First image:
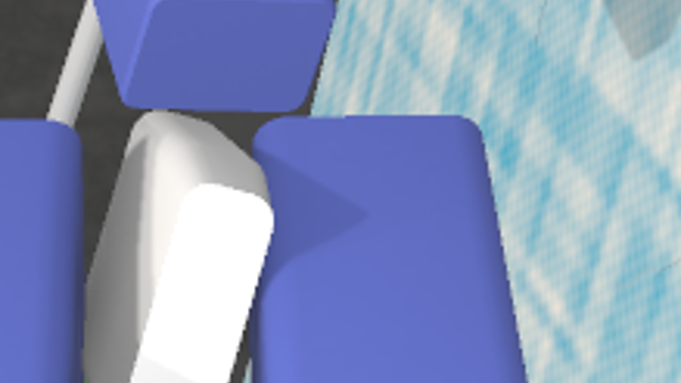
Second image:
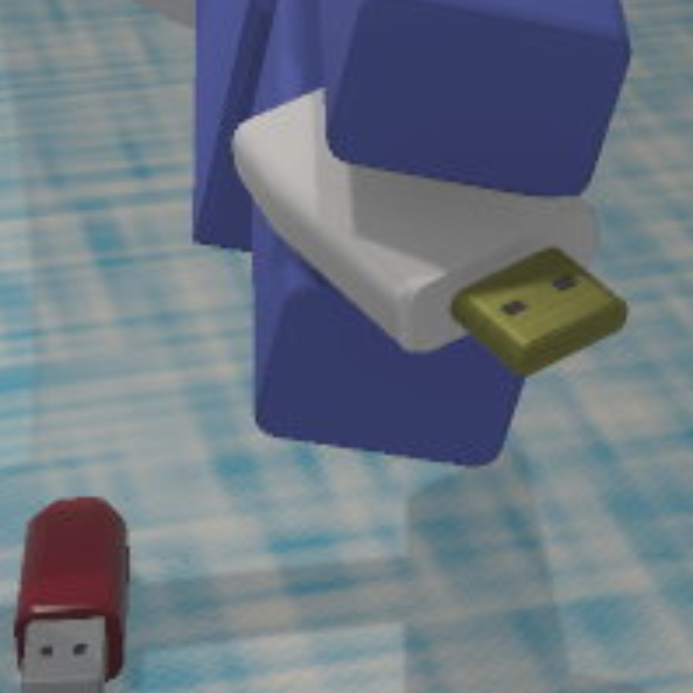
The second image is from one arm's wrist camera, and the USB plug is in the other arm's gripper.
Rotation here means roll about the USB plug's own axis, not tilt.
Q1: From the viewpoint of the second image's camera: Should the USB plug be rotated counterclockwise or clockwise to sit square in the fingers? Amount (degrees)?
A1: Clockwise, 17 degrees

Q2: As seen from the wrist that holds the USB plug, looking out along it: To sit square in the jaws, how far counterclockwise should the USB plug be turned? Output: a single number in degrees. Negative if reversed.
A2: +17
